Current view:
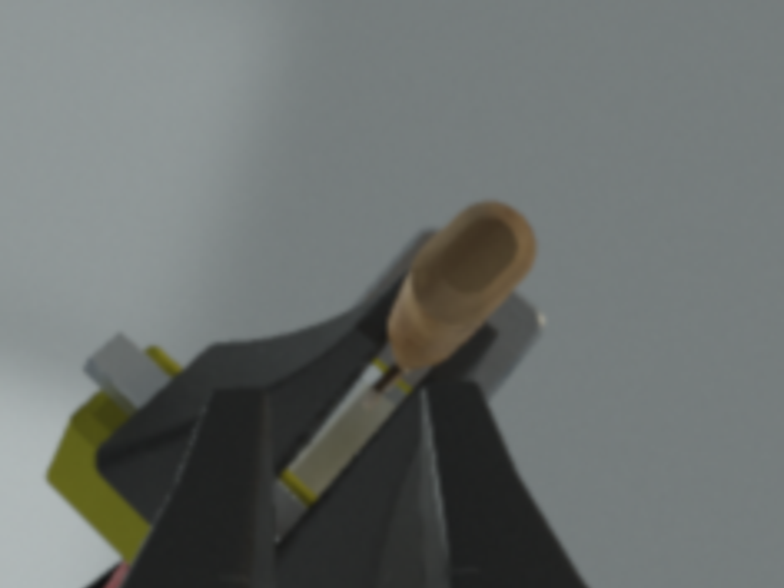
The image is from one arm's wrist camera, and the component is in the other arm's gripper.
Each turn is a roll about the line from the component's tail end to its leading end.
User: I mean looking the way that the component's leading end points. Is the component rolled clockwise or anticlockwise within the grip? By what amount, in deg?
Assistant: Anticlockwise, 5°
